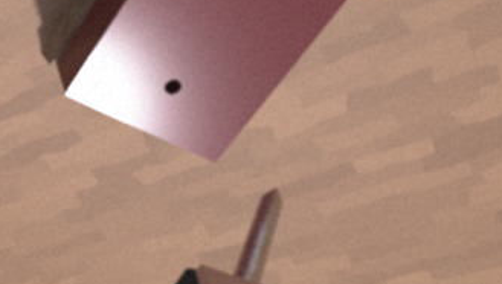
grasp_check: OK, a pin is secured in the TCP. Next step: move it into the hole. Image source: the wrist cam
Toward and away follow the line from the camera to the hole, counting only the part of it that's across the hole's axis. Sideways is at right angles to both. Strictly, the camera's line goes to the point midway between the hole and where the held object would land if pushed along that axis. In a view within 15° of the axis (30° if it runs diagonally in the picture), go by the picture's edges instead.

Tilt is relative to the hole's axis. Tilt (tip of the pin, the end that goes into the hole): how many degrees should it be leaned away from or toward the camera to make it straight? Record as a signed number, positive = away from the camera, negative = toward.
-24.3°

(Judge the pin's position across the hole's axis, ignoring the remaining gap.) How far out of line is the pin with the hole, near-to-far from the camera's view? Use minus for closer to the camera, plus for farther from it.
-8 mm

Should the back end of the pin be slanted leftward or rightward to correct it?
It should be slanted rightward.

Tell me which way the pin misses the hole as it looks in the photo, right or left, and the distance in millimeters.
Right, 7 millimeters
